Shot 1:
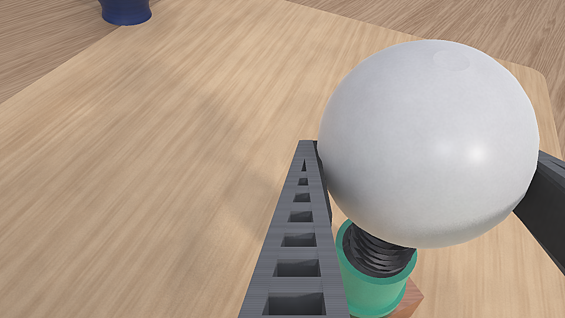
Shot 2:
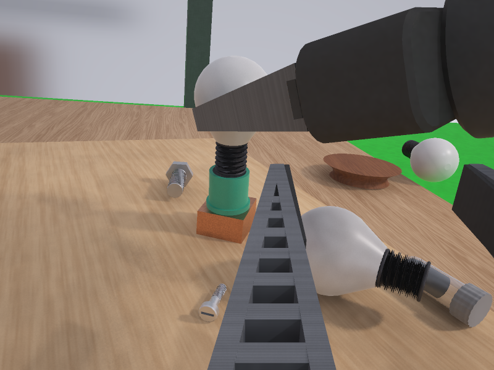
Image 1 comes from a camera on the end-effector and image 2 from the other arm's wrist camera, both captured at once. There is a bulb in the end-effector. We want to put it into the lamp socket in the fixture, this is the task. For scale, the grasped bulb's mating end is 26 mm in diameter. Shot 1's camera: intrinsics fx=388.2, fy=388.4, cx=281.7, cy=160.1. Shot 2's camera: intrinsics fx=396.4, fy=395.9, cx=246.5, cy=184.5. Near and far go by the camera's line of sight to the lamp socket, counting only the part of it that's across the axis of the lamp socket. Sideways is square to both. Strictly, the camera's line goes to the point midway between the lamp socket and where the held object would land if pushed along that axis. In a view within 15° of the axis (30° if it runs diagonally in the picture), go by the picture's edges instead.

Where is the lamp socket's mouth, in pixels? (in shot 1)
[376, 246]

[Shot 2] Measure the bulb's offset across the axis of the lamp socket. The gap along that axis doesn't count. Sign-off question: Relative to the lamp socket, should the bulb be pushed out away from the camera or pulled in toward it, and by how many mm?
In toward the camera, 0.9 mm

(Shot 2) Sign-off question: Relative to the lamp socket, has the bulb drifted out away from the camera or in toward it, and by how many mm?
Out away from the camera, 0.9 mm

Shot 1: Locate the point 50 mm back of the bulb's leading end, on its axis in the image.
[409, 167]

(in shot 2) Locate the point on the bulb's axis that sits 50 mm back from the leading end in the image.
[233, 109]

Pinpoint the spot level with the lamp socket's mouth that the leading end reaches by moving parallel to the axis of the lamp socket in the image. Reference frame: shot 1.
[379, 246]

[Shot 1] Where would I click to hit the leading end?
[379, 245]

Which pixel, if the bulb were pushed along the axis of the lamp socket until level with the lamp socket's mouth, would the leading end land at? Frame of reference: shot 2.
[230, 170]

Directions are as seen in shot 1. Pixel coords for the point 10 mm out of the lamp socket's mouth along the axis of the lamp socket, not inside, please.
[380, 233]

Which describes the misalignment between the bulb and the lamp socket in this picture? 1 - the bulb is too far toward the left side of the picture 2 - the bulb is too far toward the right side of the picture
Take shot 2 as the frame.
2

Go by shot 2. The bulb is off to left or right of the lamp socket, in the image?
Right

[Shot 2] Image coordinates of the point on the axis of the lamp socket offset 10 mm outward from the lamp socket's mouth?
[229, 159]

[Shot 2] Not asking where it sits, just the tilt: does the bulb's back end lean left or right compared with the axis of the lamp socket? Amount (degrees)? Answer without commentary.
Right, 0.1°

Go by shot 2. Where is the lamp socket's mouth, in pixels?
[229, 170]

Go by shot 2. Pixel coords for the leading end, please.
[230, 170]
